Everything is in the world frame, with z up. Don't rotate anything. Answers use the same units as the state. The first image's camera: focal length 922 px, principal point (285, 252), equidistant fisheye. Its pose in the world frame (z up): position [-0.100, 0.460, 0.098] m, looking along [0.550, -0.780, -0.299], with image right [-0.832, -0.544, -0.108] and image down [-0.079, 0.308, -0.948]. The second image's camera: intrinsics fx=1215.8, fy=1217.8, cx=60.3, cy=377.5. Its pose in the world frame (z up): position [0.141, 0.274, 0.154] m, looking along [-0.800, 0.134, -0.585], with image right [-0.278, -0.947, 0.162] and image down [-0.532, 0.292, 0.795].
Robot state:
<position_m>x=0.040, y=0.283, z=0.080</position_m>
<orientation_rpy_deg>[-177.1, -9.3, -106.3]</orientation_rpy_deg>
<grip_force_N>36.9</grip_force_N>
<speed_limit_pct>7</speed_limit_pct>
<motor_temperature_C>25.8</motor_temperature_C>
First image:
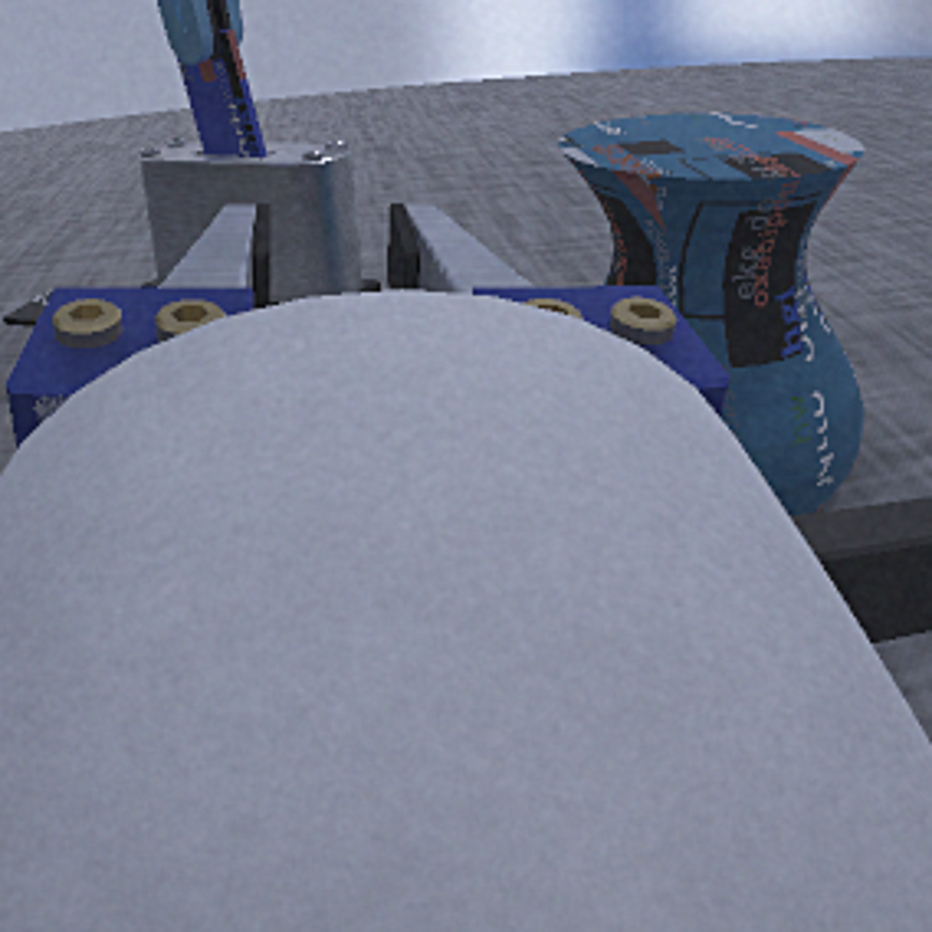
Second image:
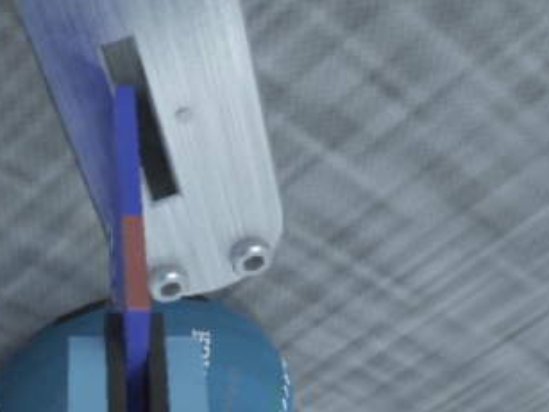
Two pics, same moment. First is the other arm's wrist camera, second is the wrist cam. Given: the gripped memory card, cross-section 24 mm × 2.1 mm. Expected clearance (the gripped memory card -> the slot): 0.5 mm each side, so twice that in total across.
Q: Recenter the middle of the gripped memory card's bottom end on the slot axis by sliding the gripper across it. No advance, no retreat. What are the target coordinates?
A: x=0.044, y=0.279, z=0.080
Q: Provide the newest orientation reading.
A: [-177.1, -9.3, -106.3]
